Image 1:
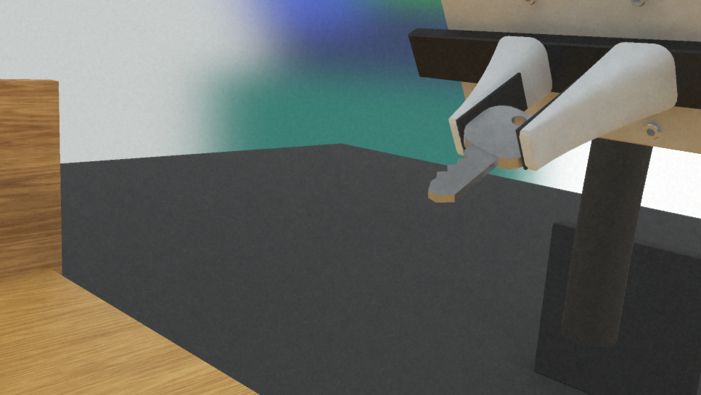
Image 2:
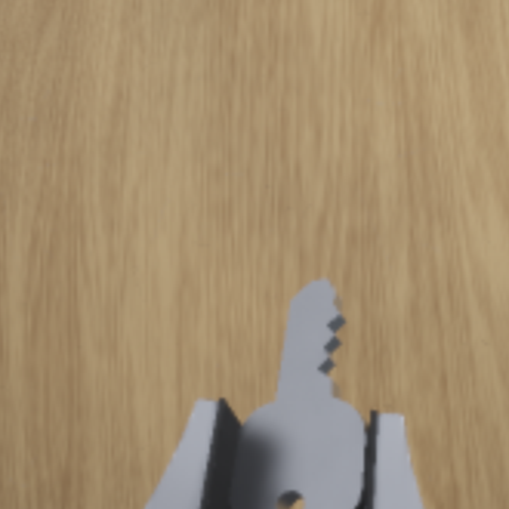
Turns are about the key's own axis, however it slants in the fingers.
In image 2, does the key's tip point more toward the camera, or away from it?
away
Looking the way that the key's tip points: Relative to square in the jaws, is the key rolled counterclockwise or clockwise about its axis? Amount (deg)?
19 degrees counterclockwise
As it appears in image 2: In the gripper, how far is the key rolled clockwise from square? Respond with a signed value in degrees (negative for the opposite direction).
-19
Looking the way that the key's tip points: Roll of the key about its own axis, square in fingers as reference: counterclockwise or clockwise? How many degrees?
19 degrees counterclockwise
